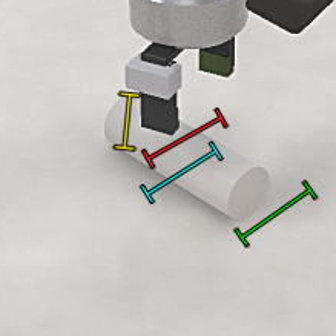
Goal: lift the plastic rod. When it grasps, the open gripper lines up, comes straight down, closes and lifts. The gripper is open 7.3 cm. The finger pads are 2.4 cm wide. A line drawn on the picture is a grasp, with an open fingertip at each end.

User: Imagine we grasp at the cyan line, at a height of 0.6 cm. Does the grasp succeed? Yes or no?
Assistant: Yes
